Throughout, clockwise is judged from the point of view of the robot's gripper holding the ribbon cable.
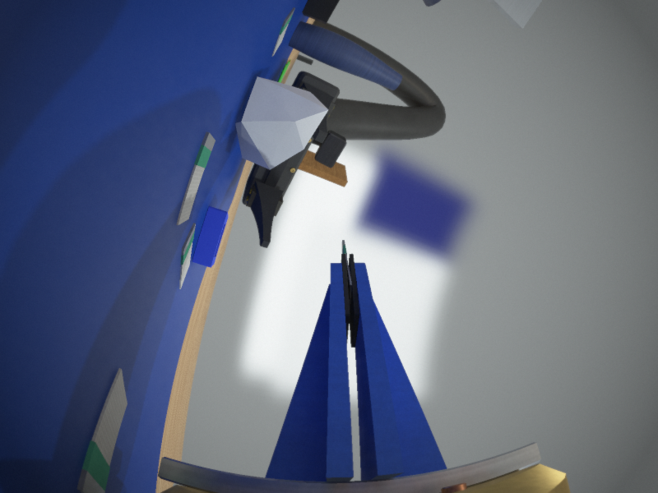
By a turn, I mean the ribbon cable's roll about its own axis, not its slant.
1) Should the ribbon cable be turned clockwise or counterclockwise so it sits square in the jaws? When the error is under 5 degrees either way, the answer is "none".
none
